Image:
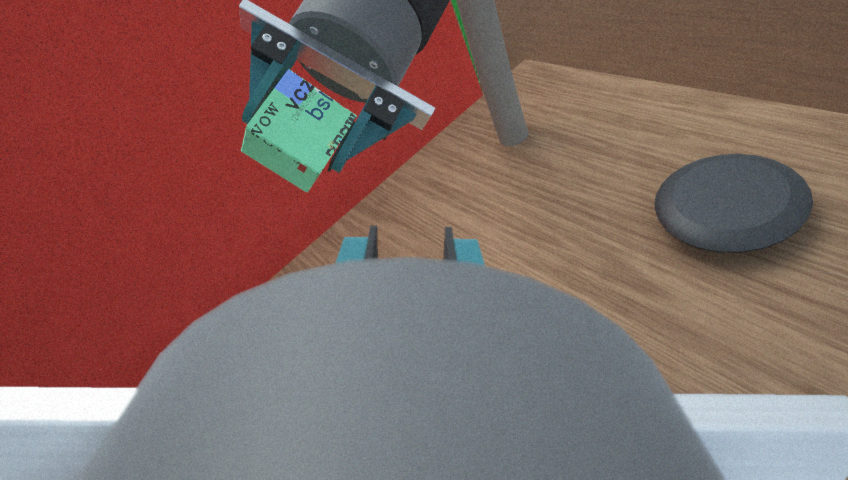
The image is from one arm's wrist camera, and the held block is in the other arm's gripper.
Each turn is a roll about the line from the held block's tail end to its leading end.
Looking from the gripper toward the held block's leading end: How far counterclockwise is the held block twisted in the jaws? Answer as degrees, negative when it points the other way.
+6
